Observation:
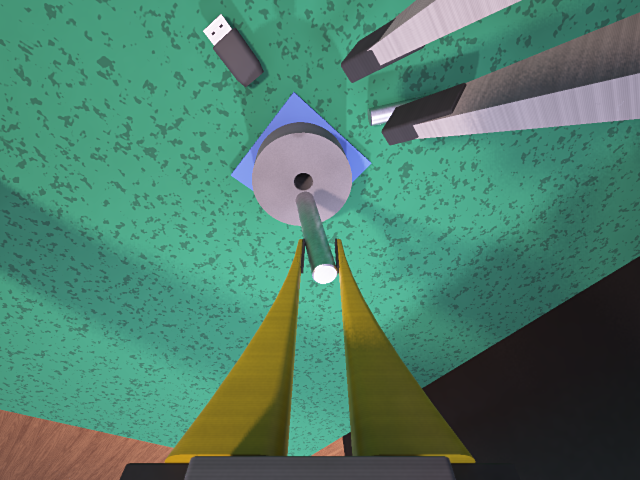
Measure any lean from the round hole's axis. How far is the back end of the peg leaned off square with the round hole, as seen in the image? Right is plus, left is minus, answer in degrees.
5°
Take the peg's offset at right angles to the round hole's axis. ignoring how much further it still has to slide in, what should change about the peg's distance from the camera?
make it closer
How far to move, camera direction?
3.5 mm toward the camera.
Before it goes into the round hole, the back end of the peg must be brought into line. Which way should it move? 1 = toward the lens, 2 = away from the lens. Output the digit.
1
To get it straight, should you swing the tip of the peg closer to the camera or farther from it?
farther
